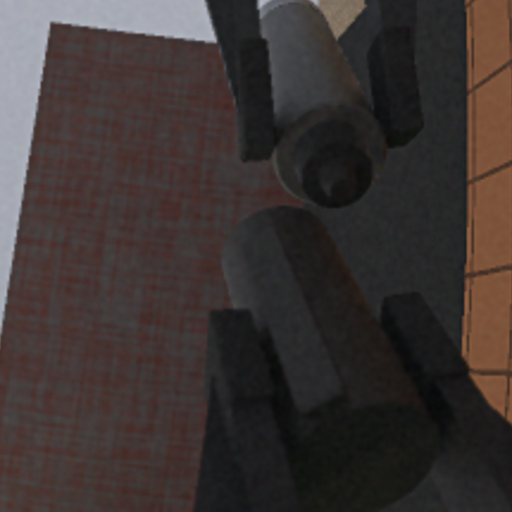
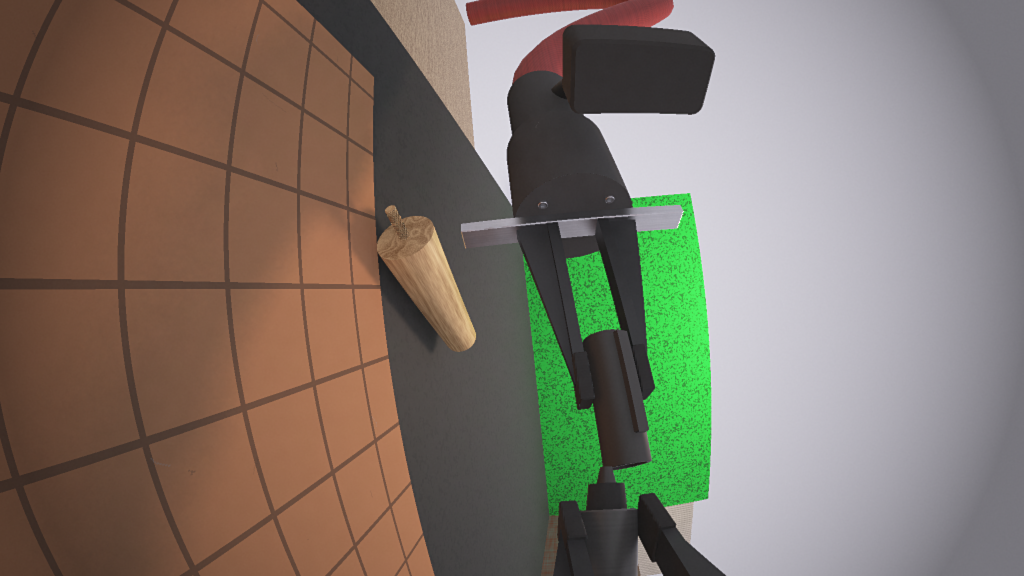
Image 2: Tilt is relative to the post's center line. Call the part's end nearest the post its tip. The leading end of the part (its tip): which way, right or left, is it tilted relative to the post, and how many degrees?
Right, 7°
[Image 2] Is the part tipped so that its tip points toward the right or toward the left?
Its tip points toward the right.
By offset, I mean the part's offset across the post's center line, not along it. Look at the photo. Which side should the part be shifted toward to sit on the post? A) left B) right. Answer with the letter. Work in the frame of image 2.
A
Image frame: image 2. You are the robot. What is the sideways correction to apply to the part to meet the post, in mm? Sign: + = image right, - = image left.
-7.8 mm
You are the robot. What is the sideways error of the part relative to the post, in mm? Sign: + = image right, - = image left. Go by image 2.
+7.8 mm
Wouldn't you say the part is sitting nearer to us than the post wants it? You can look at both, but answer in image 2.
No
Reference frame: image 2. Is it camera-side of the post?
No.
